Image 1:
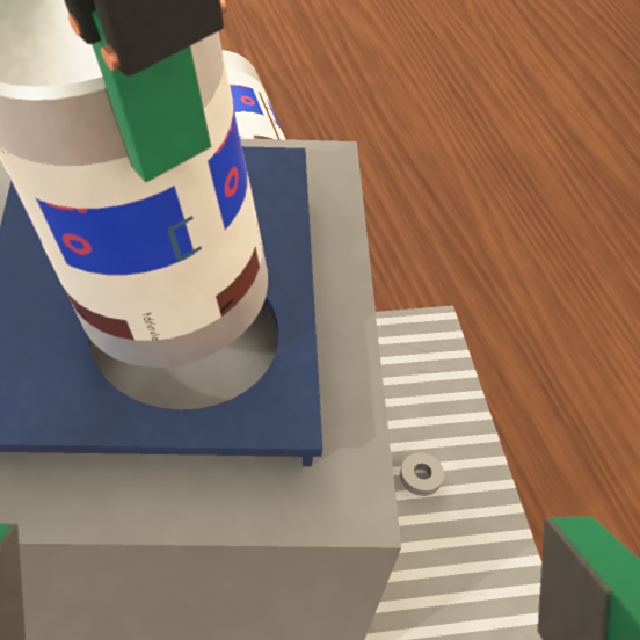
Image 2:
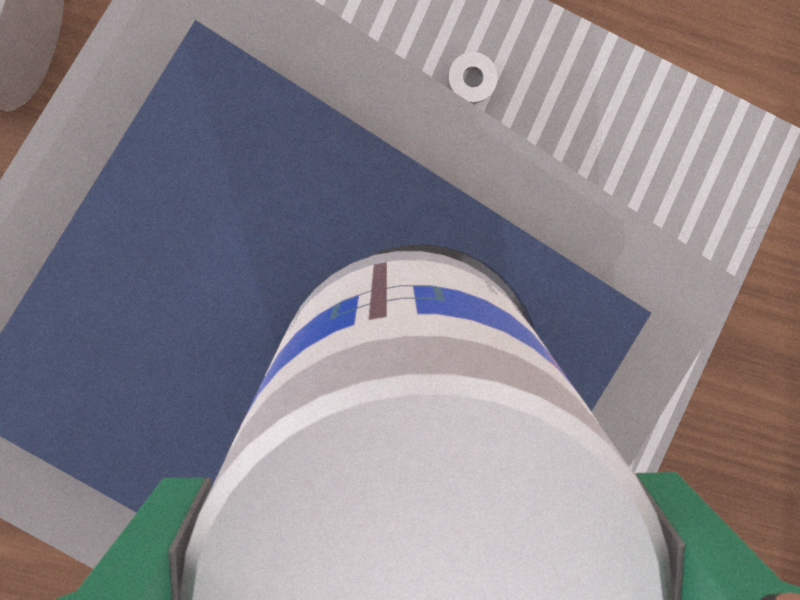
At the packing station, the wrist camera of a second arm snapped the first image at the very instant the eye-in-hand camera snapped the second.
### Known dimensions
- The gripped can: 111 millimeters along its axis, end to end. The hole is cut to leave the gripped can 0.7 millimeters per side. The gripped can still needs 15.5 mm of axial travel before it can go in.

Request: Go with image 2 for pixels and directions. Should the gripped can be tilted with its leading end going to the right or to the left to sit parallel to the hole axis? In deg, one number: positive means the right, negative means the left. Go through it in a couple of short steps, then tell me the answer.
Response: Leading end at [408, 377]
50 mm back along its center line: [414, 448]
If it were straight, that would be at [437, 409]
The difference has a component of 22.5 px to the left
At about 4.96 px/mm, that's 22.5 / 4.96 = 4.5 mm
Its tail end leans asin(4.5 / 50) = 5° that way, so its leading end points to the right
Final answer: -5

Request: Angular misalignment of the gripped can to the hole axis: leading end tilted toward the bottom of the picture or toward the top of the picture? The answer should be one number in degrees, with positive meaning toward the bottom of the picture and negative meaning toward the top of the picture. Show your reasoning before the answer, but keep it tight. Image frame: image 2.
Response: Leading end at [408, 377]
50 mm back along its center line: [414, 448]
If it were straight, that would be at [437, 409]
The difference has a component of 39.8 px toward the bottom of the picture
At about 4.96 px/mm, that's 39.8 / 4.96 = 8.0 mm
Its tail end leans asin(8.0 / 50) = 9° that way, so its leading end points toward the top of the picture
Final answer: -9

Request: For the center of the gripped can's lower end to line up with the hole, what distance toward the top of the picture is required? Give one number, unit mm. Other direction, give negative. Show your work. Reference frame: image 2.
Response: Leading end at [408, 377], hole at [421, 367]
Gap along the axis ≈ 15.5 mm
Pushed straight in, it lands at [401, 369]
Its miss has a component of 2.4 px toward the bottom of the picture
Scale that way ≈ 3.62 px/mm
Offset = 2.4 / 3.62 = 0.7 mm
Final answer: 0.7
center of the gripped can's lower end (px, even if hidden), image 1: [174, 292]
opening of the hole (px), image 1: [184, 330]
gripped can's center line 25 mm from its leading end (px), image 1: [157, 242]
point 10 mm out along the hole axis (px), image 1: [183, 312]
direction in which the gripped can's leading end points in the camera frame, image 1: [0.14, 0.59, 0.80]
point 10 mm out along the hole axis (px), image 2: [426, 371]
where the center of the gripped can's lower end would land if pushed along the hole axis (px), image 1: [175, 320]

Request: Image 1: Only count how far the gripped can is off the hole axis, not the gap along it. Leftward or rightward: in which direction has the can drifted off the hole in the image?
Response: Leftward
